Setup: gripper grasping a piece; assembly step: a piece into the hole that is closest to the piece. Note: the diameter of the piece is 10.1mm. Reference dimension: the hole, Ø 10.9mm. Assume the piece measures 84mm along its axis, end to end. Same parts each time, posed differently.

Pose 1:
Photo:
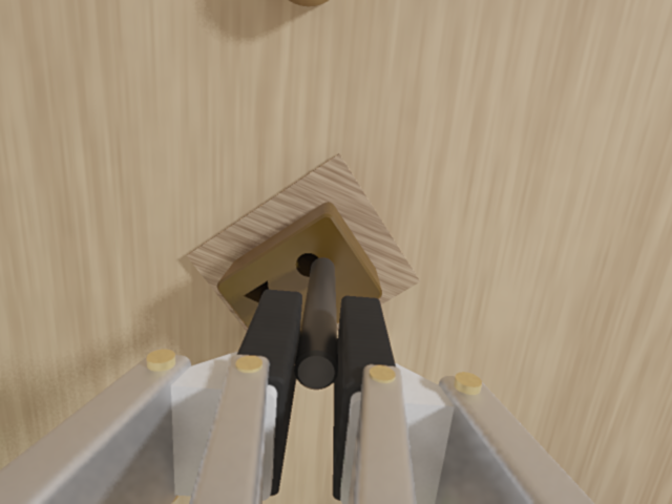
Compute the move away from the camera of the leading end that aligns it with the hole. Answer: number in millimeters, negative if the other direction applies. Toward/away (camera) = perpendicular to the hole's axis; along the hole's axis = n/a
-0.2

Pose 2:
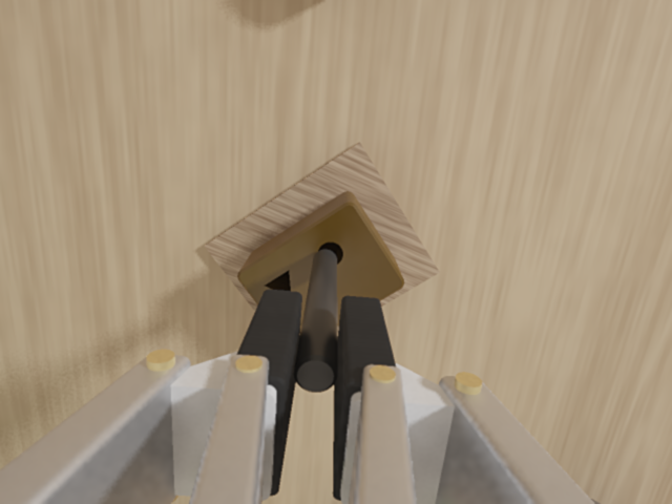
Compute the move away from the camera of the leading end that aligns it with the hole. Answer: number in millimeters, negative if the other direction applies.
-2.5

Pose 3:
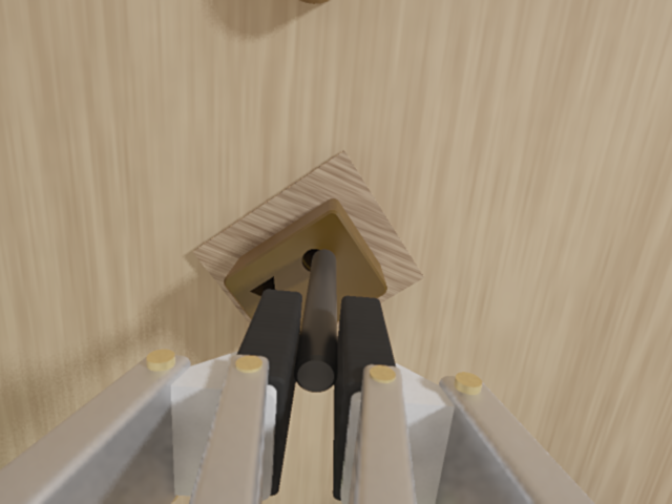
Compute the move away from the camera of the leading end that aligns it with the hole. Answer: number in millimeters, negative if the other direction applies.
2.0

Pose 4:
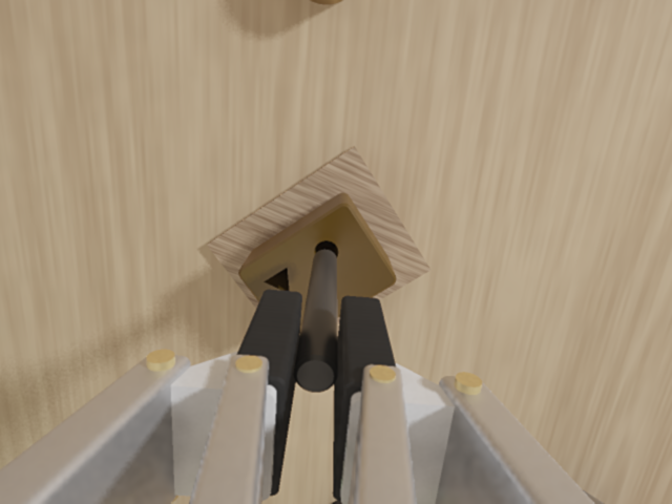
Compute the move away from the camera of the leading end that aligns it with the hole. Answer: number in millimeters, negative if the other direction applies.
-0.2

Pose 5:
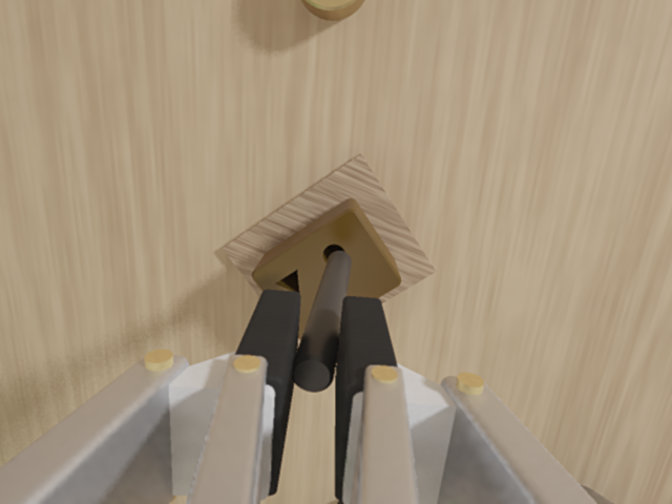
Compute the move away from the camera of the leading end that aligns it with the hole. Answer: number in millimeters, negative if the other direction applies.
4.0

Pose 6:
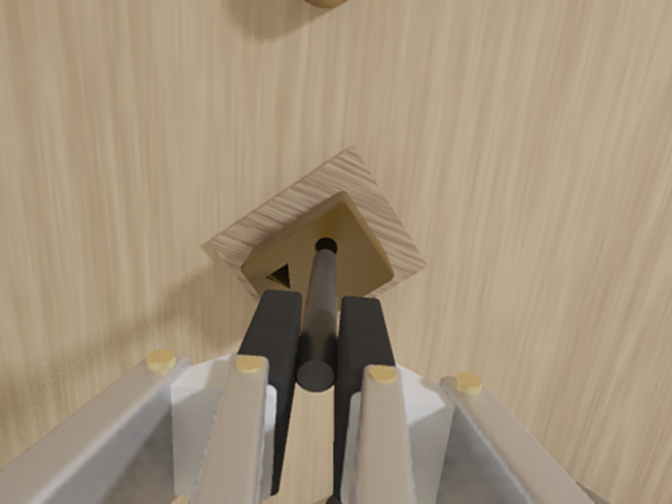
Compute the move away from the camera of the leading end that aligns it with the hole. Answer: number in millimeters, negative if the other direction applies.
0.0

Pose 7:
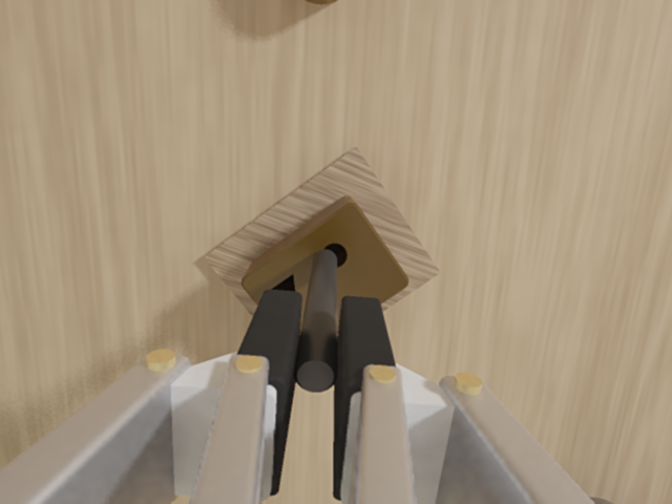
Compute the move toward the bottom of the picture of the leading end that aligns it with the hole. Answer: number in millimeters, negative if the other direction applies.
-1.8

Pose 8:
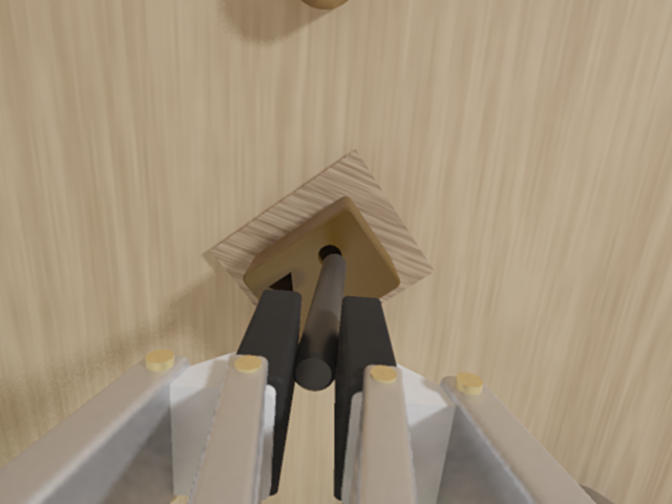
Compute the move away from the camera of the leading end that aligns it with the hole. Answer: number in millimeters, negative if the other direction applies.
-0.1
